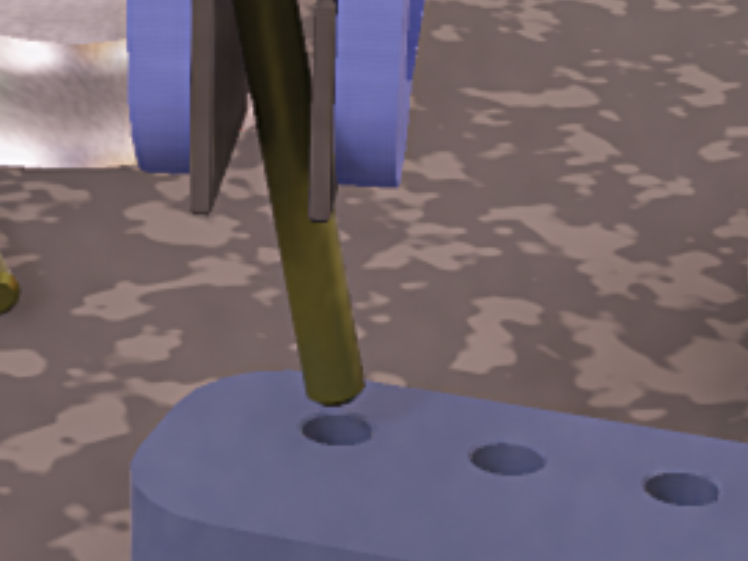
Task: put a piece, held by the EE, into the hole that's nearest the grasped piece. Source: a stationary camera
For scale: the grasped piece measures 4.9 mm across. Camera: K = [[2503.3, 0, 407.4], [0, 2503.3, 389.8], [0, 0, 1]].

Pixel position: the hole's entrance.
(337, 427)
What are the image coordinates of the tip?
(337, 398)
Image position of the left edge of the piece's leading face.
(317, 401)
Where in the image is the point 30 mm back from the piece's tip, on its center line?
(272, 41)
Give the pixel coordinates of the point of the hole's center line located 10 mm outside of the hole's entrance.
(342, 315)
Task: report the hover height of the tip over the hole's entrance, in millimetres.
3 mm
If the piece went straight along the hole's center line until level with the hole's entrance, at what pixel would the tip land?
(336, 430)
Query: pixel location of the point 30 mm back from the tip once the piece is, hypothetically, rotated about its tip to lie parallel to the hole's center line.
(351, 39)
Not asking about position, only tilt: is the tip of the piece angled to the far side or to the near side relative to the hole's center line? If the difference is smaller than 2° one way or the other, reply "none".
none
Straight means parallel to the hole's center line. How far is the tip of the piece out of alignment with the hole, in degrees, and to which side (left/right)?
11.3 degrees, right
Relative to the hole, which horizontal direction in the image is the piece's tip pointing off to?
Right
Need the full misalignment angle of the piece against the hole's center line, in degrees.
11.3°
